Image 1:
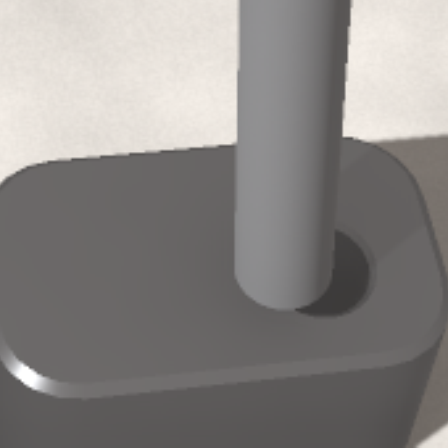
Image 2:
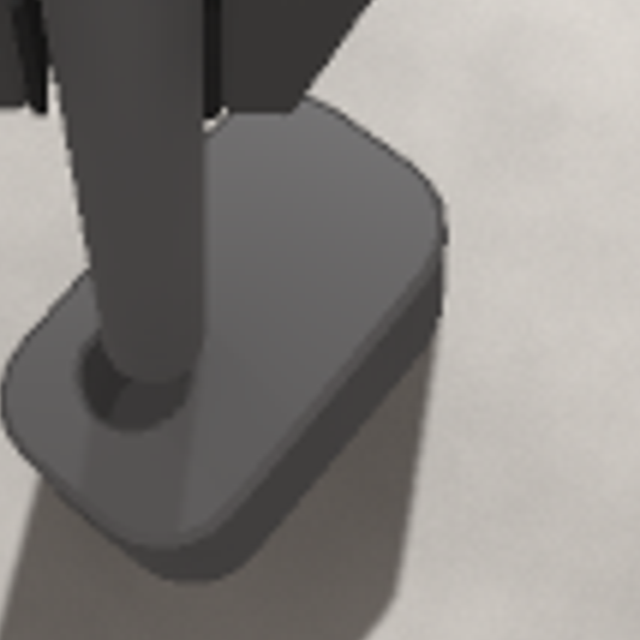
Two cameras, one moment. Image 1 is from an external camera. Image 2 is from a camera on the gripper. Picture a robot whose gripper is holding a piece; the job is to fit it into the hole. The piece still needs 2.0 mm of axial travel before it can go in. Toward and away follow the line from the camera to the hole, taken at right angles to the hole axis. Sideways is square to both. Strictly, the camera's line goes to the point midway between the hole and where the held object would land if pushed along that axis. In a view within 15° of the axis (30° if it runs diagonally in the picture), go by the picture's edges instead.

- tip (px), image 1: (283, 267)
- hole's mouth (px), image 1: (319, 265)
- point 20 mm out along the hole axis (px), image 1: (338, 183)
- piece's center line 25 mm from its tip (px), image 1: (288, 151)
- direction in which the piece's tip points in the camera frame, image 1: [0.03, 0.76, 0.65]
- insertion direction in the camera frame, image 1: [-0.05, 0.72, 0.69]
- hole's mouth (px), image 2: (133, 374)
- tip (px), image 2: (153, 334)
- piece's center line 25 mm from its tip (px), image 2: (147, 272)
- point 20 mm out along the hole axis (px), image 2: (109, 330)
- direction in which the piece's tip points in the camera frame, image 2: [-0.01, 0.49, 0.87]
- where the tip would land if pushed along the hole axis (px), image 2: (155, 338)
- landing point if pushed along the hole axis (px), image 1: (281, 275)
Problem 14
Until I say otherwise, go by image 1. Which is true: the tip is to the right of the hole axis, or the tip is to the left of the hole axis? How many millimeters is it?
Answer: 4.7 mm left
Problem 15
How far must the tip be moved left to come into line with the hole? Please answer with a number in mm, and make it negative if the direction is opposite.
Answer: -4.7
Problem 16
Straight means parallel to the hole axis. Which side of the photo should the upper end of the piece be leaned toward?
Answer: The right.
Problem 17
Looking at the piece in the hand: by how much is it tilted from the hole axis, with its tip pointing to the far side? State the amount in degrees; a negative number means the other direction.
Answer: -2
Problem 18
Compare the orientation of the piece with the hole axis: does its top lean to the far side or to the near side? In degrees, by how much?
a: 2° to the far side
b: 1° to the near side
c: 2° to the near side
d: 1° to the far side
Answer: a
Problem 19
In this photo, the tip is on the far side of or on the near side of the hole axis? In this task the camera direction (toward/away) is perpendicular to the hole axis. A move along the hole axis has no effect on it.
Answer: near side
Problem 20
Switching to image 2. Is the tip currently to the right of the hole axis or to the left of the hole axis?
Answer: right
